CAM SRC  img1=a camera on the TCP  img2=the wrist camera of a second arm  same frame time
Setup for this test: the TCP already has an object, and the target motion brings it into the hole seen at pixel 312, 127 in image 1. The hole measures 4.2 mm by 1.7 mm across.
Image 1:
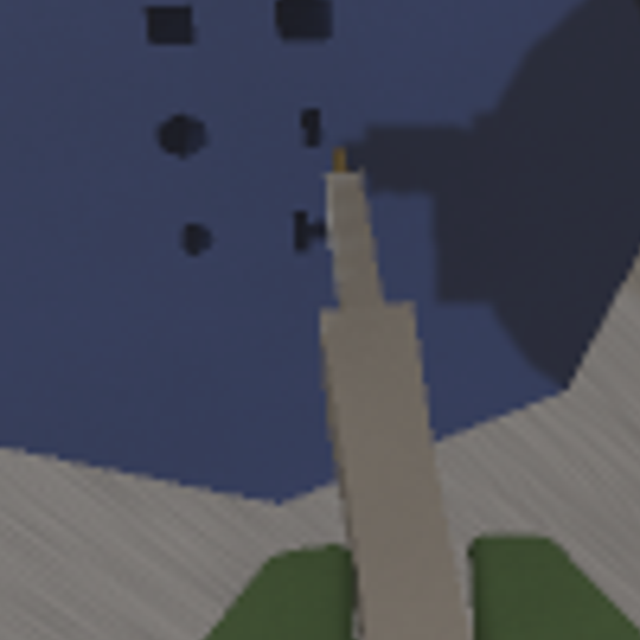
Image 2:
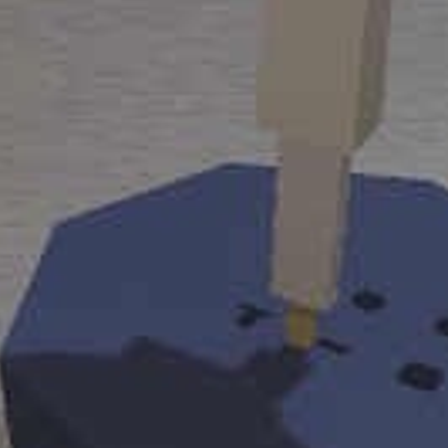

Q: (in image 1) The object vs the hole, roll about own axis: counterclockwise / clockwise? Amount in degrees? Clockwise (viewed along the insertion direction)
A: Unclear from this view: somewhere between 20.0 deg clockwise and 15.0 deg counterclockwise. A closer look or another angle would help.
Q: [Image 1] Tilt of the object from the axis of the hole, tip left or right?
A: left
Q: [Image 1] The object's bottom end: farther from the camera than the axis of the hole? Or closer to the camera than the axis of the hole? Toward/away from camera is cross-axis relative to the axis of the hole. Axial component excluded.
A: farther
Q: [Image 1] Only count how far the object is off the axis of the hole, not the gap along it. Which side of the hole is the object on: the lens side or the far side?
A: the far side
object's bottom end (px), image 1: [338, 159]
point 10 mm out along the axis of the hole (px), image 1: [315, 193]
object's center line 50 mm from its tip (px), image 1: [399, 560]
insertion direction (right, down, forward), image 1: [-0.15, -0.56, 0.81]
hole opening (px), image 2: [332, 346]
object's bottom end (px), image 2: [299, 344]
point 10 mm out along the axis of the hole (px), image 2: [342, 275]
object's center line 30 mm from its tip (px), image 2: [319, 105]
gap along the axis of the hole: 0.2 mm
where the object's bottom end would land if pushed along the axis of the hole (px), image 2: [299, 345]
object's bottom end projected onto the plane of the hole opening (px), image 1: [337, 158]
